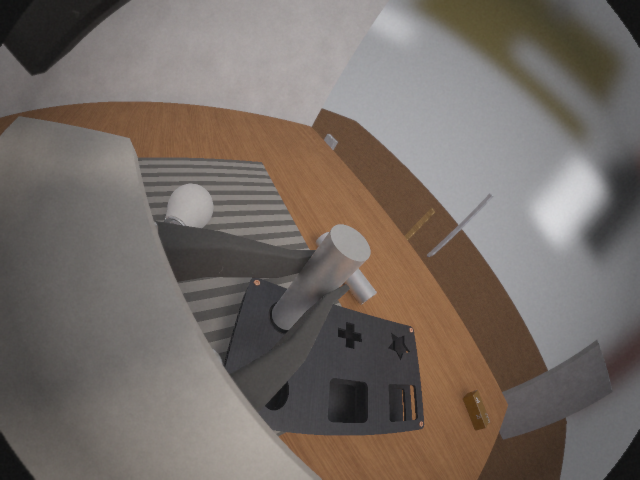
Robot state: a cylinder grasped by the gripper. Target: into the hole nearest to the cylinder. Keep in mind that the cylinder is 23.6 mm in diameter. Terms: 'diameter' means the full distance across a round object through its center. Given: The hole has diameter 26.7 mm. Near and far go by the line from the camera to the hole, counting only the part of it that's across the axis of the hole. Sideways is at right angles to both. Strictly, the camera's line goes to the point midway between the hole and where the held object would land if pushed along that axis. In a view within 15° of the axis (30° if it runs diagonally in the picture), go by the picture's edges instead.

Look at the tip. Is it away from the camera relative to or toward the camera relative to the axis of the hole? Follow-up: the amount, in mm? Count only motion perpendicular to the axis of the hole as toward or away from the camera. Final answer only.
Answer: 1 mm away
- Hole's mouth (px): [286, 317]
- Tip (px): [286, 316]
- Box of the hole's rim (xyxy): [270, 302, 302, 333]
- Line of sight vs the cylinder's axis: 31°
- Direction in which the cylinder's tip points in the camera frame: [-0.45, 0.64, 0.62]
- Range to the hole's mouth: 18.4 cm
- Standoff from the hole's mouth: 0 mm
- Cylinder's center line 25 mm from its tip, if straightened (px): [298, 302]
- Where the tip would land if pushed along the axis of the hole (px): [286, 316]
